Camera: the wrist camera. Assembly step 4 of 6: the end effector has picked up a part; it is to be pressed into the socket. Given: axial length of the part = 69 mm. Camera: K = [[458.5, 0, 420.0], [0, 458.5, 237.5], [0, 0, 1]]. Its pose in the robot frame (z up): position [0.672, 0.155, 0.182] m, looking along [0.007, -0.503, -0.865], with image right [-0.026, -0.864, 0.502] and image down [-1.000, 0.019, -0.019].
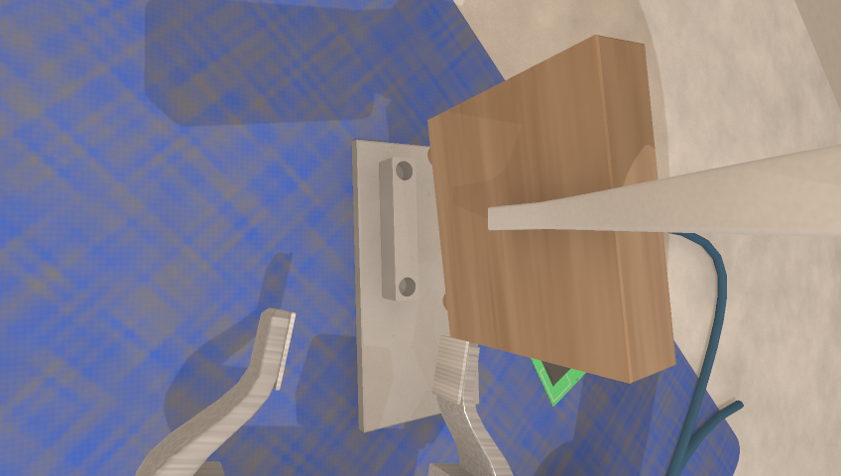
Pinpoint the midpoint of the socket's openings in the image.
[405, 228]
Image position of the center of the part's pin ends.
[443, 228]
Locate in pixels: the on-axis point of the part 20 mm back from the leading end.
[482, 224]
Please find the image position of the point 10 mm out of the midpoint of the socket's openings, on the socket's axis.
[418, 227]
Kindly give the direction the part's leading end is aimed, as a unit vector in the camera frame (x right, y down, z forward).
[-0.50, 0.04, 0.86]
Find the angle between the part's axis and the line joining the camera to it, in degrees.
33.3°
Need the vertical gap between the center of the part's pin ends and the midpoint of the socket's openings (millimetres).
38 mm
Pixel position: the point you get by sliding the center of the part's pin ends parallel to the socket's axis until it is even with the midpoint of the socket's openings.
[391, 232]
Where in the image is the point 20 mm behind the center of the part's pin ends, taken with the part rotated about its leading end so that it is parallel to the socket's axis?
[482, 225]
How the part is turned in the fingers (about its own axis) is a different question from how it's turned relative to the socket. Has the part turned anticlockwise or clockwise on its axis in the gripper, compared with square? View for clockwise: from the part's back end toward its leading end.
Anticlockwise
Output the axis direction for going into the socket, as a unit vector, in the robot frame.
[0.00, 0.00, -1.00]
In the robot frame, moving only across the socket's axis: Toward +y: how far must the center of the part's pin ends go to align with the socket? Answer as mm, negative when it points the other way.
-7
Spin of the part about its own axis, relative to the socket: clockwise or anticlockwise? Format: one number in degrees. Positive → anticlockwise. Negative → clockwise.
4.5
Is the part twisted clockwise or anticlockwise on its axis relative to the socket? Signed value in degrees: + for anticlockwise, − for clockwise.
4.5
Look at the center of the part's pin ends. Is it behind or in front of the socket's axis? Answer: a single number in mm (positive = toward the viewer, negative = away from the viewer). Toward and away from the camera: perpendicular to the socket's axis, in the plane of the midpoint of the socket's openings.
7
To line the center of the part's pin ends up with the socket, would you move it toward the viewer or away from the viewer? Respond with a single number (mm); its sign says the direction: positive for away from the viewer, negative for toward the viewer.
7
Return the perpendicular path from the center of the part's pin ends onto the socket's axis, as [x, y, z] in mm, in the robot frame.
[1.3, -6.6, 0.0]
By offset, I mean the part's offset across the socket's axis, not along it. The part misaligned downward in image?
Yes
